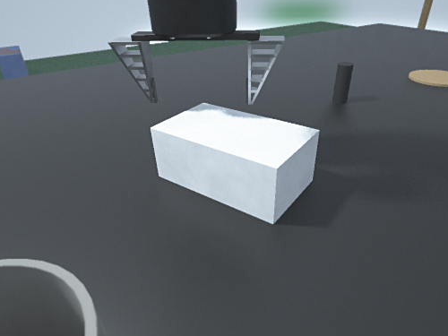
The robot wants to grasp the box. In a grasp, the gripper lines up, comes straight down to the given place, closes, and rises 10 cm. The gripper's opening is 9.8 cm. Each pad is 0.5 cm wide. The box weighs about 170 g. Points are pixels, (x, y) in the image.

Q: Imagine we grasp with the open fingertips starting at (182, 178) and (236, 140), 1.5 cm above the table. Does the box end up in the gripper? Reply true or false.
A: true
